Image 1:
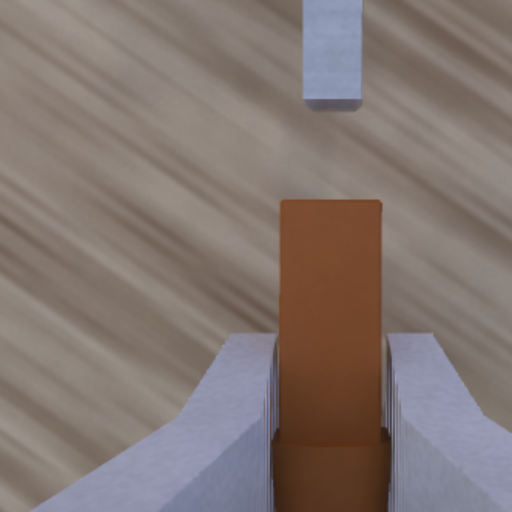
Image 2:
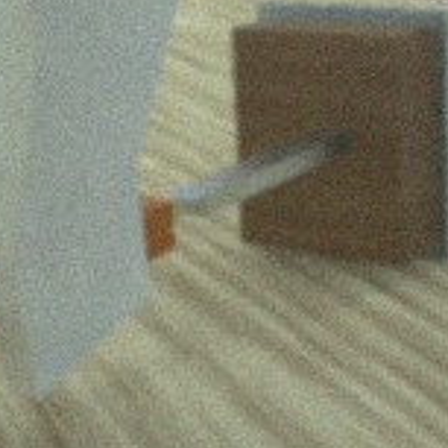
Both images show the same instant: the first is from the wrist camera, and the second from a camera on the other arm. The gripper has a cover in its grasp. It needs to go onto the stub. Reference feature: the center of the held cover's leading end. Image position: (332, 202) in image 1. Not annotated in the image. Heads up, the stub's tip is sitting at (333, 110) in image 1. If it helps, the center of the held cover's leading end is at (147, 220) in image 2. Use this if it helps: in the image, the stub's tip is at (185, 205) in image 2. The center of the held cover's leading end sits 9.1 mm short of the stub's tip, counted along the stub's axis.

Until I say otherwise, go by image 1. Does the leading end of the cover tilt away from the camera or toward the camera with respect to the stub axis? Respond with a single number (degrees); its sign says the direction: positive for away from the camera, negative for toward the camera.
0
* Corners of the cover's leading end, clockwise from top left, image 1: (279, 198), (382, 199), (382, 205), (288, 205)
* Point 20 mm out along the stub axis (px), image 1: (332, 311)
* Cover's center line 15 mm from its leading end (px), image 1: (332, 353)
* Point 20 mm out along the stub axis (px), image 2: (99, 242)
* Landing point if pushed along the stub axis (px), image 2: (185, 204)
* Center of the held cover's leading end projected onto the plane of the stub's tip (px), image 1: (333, 110)
